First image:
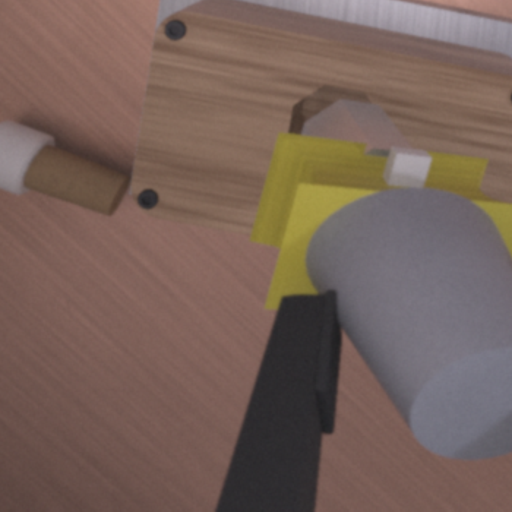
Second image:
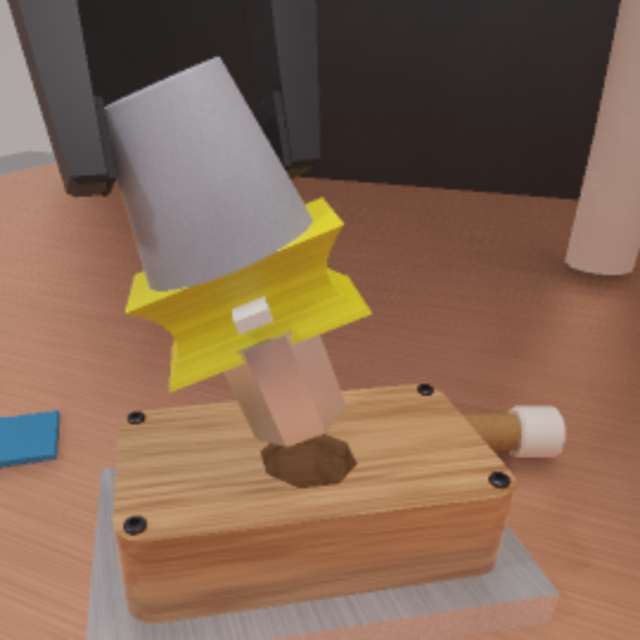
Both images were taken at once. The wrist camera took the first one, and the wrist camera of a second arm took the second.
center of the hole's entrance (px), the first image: [335, 132]
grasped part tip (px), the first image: [345, 145]
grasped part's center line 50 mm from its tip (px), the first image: [412, 260]
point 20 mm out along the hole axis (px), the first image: [326, 160]
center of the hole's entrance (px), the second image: [308, 457]
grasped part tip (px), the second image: [299, 414]
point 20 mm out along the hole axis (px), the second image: [310, 397]
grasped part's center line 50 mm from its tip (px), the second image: [225, 243]
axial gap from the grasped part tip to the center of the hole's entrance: 17.0 mm
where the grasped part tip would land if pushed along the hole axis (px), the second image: [297, 466]
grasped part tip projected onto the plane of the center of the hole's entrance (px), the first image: [351, 123]
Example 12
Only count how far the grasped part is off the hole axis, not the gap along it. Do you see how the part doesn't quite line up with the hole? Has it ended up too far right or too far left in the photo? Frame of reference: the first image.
It's ended up too far right.
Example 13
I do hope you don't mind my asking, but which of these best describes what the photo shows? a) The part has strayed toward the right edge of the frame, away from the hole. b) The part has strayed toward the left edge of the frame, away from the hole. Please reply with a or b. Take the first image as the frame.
a
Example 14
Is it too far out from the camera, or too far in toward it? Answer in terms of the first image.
Too far in toward the camera, 3.8 mm.
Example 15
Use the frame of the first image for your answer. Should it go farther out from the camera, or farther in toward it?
Farther out from the camera, 3.8 mm.
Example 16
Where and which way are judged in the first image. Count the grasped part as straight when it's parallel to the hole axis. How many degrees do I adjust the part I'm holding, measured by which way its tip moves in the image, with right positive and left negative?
21°
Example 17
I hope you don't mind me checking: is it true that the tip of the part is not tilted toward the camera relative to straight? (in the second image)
Yes
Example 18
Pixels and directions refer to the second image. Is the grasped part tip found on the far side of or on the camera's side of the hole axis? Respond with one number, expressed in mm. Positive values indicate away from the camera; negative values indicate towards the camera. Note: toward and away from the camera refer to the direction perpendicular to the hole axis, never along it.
-4.3
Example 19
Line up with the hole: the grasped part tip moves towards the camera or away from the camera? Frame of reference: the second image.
away
